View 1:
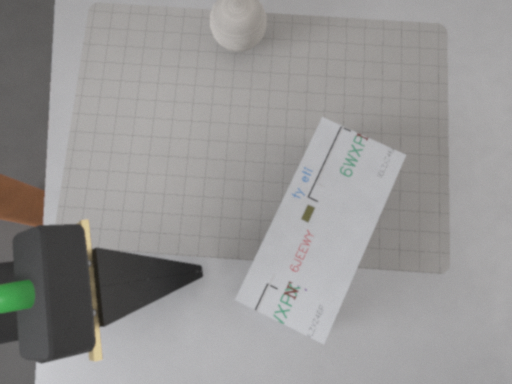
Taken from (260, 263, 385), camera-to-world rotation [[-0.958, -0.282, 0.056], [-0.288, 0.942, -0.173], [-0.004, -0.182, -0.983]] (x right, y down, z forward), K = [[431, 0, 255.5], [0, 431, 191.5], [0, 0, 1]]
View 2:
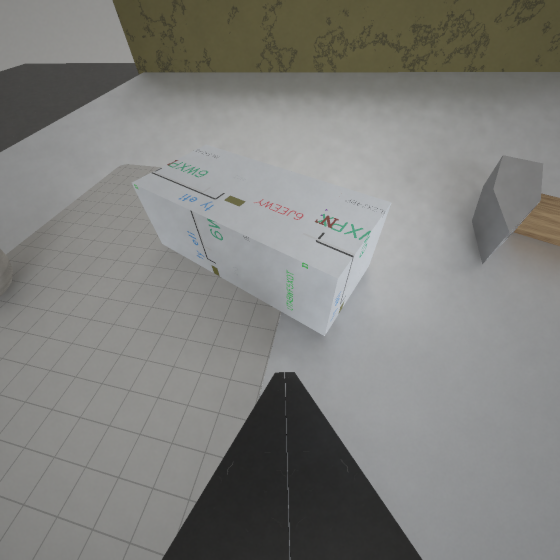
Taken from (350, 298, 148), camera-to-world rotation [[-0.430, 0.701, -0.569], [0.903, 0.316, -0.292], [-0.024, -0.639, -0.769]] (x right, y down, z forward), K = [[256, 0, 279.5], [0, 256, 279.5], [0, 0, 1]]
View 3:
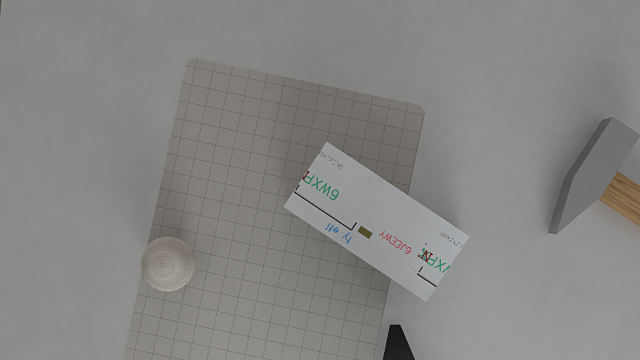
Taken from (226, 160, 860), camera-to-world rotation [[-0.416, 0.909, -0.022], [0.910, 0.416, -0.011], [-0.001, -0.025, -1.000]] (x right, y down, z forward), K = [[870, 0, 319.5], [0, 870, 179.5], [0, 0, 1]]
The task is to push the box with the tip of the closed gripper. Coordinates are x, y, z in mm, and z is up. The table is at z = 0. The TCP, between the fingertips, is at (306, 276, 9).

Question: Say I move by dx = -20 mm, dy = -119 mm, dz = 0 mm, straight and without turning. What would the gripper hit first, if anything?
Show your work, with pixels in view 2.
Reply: Path of the gripper's tip: (284, 376) to (146, 280)
Height above the table: 9 mm to 9 mm
Nothing is in the way.
Answer: Nothing

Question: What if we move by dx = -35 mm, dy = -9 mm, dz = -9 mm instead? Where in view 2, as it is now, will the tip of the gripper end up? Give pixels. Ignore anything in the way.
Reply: (295, 325)

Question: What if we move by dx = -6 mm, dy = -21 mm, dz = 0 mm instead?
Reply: (256, 351)

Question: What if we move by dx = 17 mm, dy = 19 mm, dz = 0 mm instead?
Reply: (305, 425)

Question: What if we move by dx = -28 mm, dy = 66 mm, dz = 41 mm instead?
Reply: (463, 345)

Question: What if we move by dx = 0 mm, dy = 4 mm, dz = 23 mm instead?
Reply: (292, 362)
